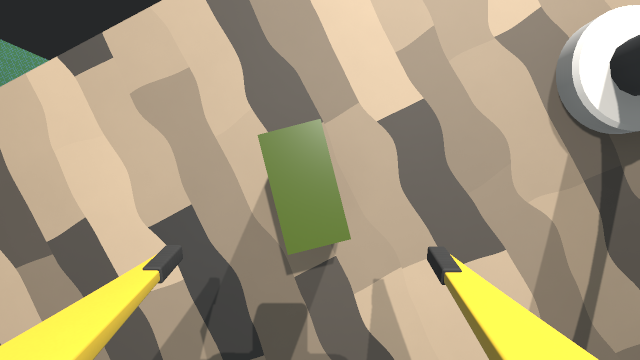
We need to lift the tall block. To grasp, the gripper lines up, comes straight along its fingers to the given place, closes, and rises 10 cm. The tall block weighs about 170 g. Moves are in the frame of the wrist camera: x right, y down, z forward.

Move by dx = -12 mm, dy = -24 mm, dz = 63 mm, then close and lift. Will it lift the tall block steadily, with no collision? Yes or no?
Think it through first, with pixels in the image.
Open fingertips: (204, 192) and (375, 192)
Their height above the table: 52 mm
Way in: clear.
The fingers overlap it by 34 mm from their tips.
Width at the pads: 37 mm
Once gripped, the pads press on it about 10° from head-on.
Weight: about 170 g
Center of mass: (308, 185)
The pads can hold that.
Answer: Yes

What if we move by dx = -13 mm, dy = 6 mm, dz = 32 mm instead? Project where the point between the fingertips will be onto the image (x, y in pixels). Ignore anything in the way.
(281, 250)

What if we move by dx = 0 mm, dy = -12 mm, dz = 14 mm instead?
(305, 220)
